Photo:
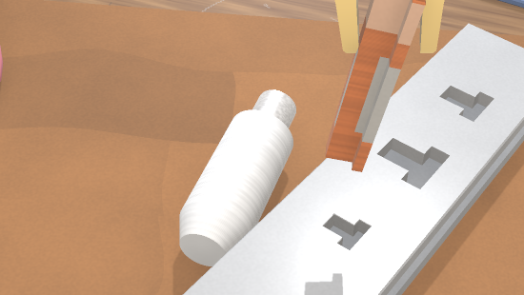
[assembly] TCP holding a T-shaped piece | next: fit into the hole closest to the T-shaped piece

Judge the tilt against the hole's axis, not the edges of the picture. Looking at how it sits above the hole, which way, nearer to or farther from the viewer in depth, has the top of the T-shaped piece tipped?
Toward the viewer

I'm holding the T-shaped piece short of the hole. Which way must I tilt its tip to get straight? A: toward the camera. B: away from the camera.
A

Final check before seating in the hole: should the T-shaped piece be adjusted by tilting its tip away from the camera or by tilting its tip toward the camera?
It should be adjusted by tilting its tip 5° toward the camera.

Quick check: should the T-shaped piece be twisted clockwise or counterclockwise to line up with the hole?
clockwise

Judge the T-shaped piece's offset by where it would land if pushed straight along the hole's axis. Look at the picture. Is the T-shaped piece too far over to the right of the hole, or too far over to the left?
left

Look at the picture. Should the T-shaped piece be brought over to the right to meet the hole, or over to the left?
right

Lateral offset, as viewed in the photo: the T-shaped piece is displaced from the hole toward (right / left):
Left

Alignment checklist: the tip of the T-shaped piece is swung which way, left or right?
left
